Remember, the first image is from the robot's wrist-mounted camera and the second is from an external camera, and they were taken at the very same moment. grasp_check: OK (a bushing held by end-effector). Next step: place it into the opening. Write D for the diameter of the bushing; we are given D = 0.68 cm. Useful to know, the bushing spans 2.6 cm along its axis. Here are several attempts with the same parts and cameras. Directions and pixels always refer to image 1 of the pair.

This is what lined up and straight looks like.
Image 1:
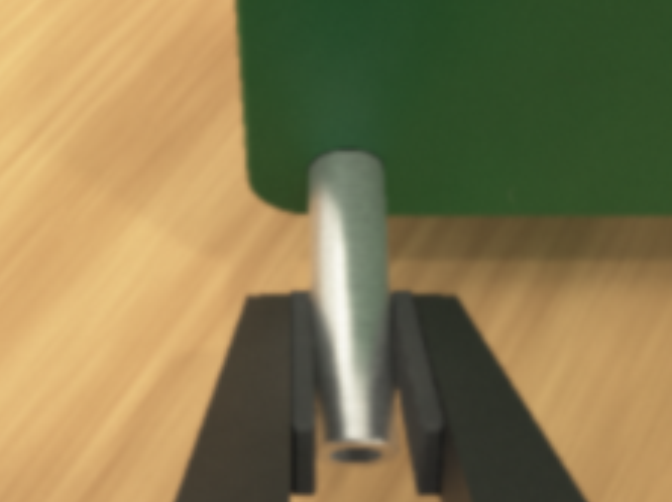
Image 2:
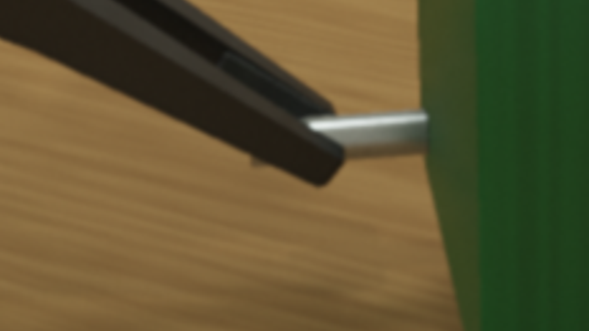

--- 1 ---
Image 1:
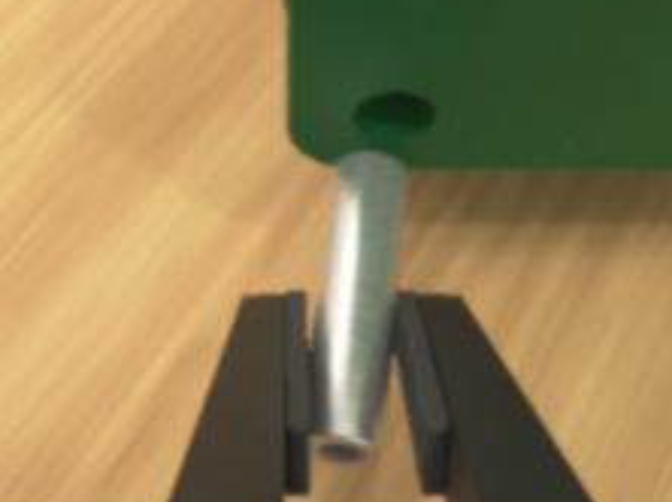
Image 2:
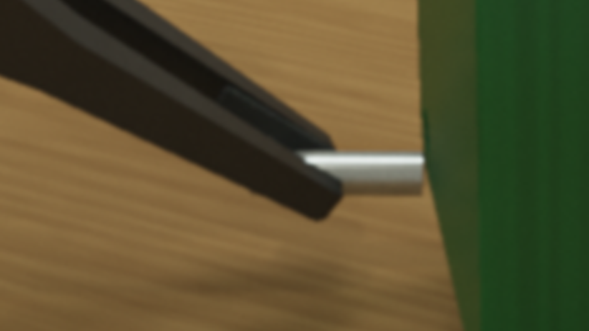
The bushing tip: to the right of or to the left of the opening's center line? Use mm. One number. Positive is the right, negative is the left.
-2.3
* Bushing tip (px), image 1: (370, 173)

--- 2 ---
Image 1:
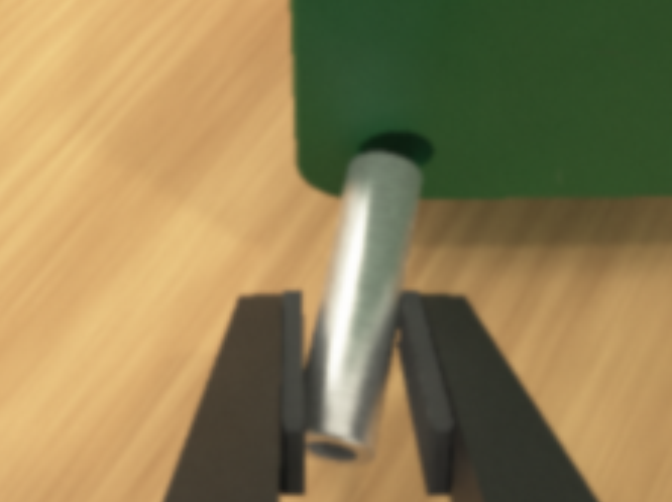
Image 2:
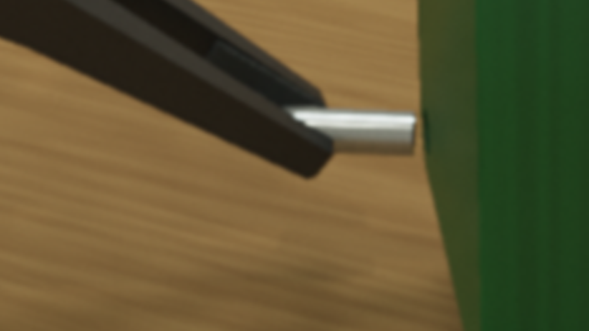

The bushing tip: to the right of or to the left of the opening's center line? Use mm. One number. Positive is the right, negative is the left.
-1.1
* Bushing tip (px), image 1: (385, 174)

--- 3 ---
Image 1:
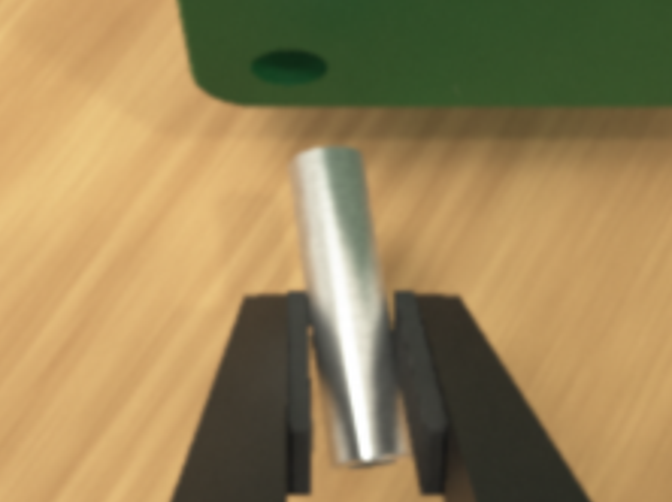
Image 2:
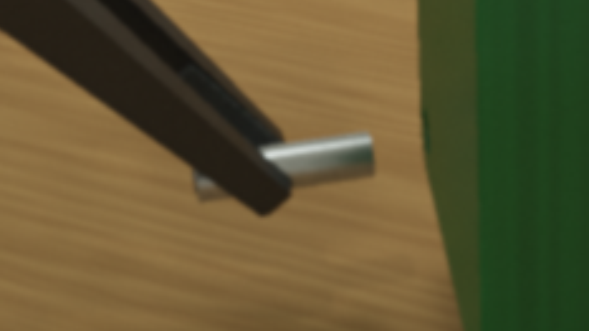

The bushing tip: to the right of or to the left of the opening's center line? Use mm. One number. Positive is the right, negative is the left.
3.2
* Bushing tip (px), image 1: (325, 162)

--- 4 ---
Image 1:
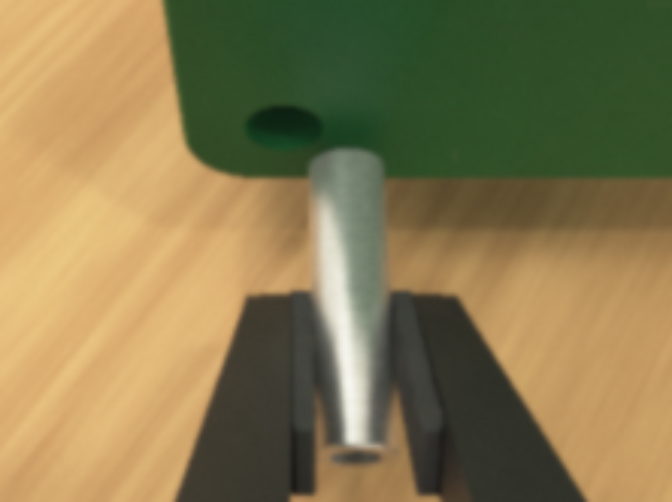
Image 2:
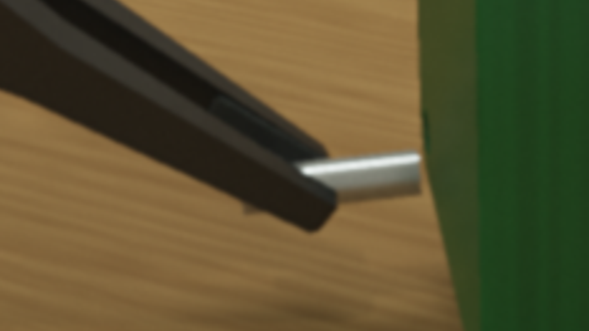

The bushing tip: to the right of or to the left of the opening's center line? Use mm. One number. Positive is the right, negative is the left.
5.6
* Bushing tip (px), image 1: (346, 168)
